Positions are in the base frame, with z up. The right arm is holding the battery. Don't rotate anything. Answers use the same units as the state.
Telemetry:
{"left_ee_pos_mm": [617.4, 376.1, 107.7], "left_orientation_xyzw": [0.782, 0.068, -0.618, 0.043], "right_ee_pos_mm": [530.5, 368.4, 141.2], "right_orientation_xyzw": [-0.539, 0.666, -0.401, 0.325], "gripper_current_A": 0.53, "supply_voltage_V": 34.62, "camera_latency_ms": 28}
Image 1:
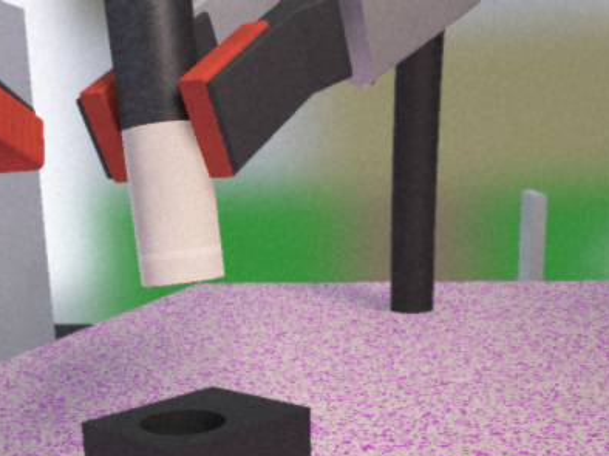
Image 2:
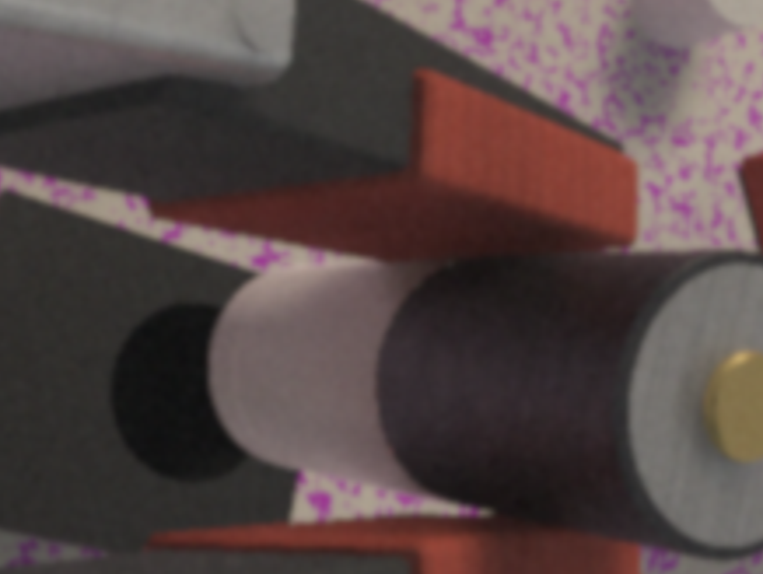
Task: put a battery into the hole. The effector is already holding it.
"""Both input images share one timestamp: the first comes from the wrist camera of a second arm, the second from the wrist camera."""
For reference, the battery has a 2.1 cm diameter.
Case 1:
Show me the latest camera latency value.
28 ms
